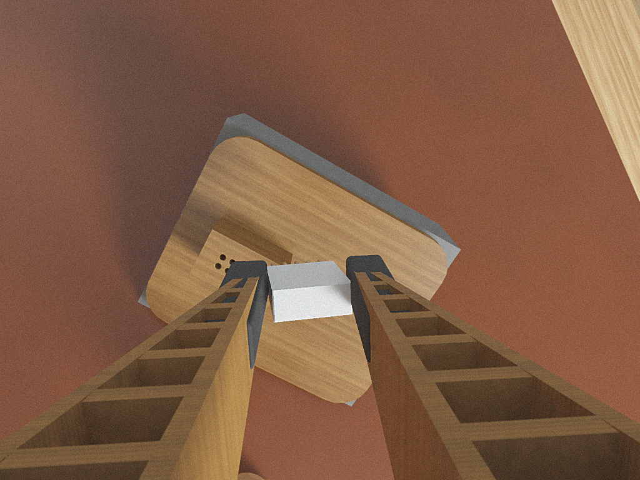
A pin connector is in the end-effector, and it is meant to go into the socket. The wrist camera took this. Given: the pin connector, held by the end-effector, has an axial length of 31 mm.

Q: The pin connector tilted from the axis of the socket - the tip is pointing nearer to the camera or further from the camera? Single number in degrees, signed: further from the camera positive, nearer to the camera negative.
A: 9.8
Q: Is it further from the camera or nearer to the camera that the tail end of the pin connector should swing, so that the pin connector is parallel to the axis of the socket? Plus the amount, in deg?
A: 9.8° further
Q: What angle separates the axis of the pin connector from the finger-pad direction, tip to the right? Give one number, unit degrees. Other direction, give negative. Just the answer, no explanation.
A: -7.8
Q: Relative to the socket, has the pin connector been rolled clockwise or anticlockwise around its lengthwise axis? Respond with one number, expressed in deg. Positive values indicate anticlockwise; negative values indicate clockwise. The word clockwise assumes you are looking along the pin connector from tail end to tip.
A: 31.4
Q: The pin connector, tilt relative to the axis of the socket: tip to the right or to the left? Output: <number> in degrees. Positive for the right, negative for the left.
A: -7.8
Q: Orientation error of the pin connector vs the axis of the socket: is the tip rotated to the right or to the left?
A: Left
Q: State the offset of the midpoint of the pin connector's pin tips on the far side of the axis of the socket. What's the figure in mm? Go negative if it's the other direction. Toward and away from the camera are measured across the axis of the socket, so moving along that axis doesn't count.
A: -12.1
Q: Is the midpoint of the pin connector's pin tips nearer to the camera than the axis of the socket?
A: Yes
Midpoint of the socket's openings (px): x=239, y=271
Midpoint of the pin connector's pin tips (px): x=296, y=269
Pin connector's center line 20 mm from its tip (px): x=306, y=288
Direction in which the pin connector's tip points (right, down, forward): [-0.17, -0.19, 0.97]
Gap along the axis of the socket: 12.9 mm
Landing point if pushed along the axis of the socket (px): x=298, y=254
